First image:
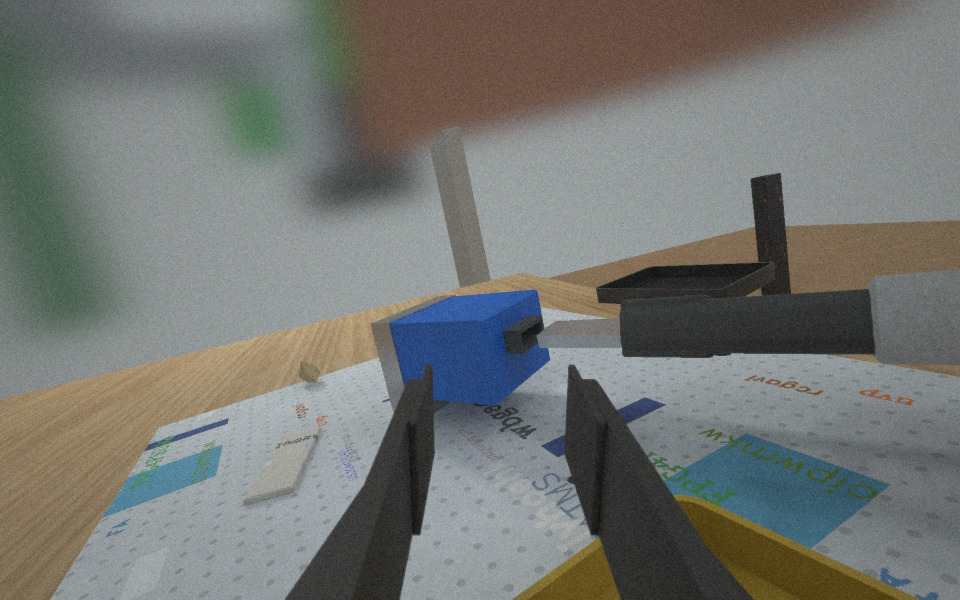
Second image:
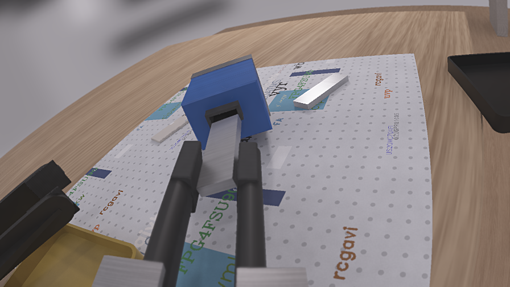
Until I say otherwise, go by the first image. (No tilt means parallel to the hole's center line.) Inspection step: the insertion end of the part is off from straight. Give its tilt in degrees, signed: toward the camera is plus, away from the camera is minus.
-3°
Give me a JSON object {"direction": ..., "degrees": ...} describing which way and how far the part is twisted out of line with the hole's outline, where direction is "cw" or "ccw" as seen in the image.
{"direction": "ccw", "degrees": 4}
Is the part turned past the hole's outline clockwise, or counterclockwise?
counterclockwise
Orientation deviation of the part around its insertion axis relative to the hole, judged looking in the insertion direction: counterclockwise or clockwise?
counterclockwise
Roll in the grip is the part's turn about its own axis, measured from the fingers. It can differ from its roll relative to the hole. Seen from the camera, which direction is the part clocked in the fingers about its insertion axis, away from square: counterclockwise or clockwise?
counterclockwise
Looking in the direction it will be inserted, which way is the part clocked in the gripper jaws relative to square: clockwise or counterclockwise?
Counterclockwise
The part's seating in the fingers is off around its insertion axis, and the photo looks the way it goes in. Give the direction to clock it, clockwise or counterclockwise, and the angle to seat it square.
clockwise, 23°
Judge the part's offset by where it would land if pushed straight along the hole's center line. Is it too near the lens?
No
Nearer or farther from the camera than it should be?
farther
